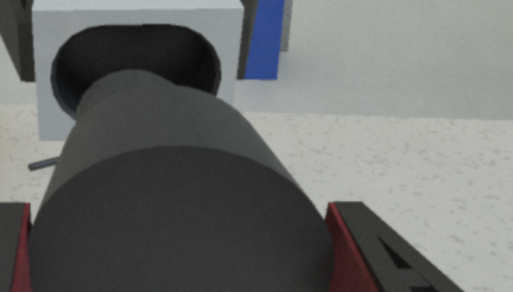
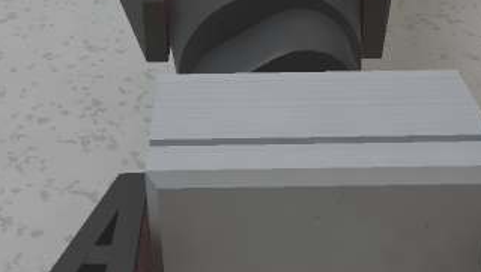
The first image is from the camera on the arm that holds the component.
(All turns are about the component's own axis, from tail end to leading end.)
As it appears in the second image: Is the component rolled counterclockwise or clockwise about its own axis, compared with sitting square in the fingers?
counterclockwise

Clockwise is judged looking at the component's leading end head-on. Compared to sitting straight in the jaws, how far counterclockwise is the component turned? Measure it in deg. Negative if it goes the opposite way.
+31.3

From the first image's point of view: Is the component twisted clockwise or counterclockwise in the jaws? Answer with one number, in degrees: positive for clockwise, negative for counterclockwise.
+31.3
